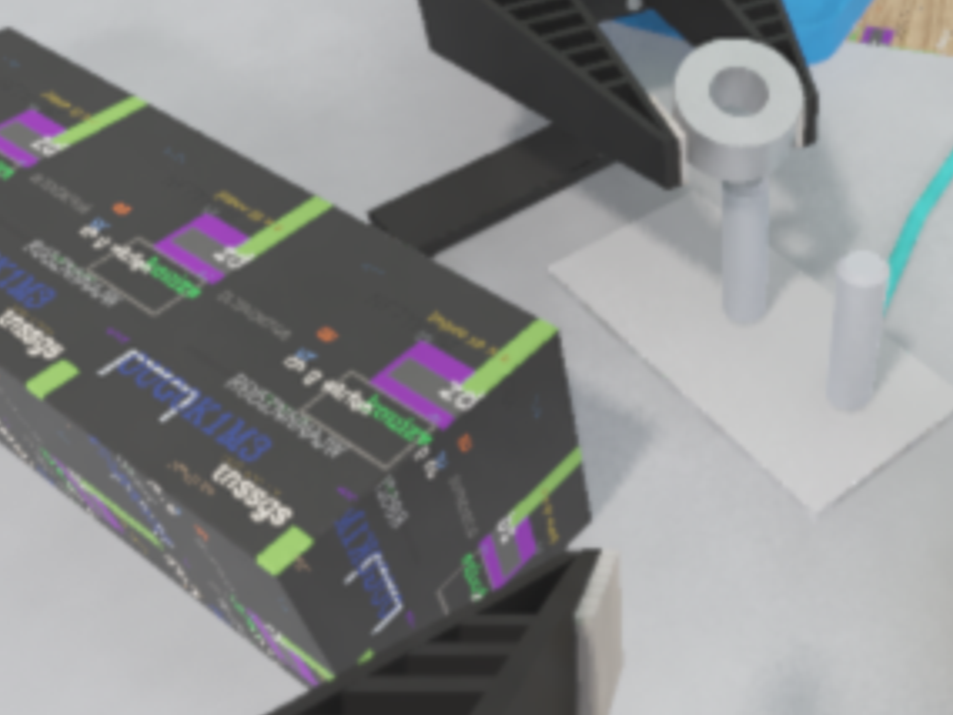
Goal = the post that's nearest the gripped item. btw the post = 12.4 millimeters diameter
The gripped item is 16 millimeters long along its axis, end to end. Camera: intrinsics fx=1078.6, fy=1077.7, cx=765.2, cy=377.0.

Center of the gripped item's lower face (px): (732, 130)
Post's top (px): (745, 177)
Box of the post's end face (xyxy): [727, 166, 763, 188]
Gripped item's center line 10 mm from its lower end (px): (736, 105)
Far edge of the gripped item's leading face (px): (735, 80)
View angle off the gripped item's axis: 35.0°
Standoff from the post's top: 13 mm
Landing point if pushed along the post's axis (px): (732, 174)
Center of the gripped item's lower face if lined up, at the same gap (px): (745, 133)

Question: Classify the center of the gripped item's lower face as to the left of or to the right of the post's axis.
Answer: Left

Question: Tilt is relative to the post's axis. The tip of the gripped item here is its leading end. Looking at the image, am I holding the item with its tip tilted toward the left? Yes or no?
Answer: Yes

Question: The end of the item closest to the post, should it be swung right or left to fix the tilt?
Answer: It should be swung right.

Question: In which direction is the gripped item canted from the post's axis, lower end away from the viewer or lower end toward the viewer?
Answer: Away

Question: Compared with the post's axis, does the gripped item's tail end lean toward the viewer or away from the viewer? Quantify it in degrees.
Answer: 20.0° toward
